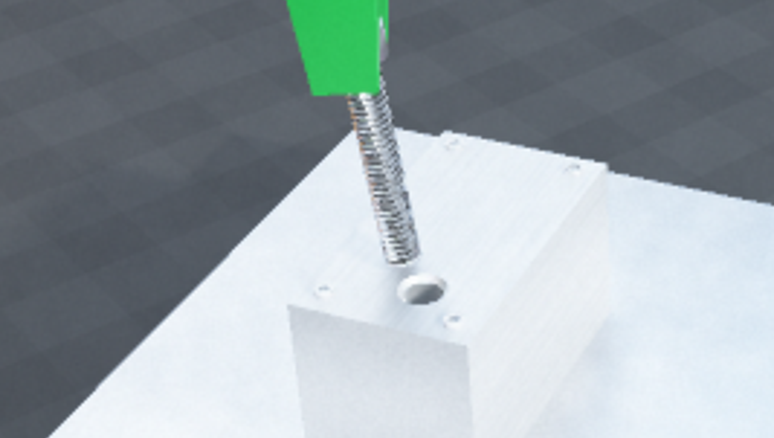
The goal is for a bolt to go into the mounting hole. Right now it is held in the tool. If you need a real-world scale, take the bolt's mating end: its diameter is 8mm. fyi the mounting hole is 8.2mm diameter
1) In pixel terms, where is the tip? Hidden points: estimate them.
(403, 257)
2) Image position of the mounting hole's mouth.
(422, 289)
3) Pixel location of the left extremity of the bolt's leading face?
(385, 260)
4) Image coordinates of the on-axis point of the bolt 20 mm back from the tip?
(385, 177)
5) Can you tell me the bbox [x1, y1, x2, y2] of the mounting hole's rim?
[402, 277, 442, 301]
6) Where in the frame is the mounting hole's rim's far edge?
(421, 277)
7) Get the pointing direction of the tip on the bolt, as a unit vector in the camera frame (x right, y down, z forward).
[0.09, 0.84, 0.54]
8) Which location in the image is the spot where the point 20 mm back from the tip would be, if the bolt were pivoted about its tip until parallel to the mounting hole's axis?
(395, 176)
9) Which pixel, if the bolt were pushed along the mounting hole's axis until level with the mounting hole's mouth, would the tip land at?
(404, 266)
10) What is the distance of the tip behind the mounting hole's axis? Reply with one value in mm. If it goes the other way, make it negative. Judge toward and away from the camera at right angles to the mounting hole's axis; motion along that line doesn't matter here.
+8.8
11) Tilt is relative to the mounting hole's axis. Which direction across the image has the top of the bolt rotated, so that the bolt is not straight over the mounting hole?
Left
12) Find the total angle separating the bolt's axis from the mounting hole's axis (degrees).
6
